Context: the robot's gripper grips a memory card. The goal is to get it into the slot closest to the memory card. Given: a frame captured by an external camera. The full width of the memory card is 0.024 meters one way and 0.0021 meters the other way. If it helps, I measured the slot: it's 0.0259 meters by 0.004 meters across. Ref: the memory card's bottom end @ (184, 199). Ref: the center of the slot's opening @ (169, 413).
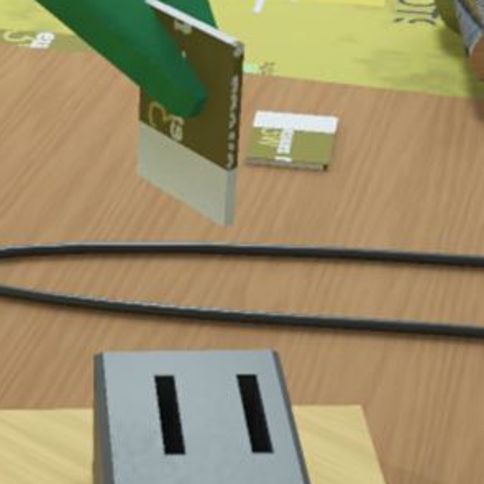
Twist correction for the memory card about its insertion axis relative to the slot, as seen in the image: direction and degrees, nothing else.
clockwise 33°
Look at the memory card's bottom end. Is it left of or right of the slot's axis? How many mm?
Right, 0.9 mm
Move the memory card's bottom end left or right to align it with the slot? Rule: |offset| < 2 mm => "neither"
neither
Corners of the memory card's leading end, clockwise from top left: (137, 175), (146, 171), (233, 225), (223, 228)
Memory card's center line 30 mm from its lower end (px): (191, 32)
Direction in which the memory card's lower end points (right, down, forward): [0.03, 0.84, 0.55]
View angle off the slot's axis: 55°
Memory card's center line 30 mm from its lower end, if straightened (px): (191, 33)
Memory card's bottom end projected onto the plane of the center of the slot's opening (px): (174, 413)
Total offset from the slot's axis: 0.9 mm
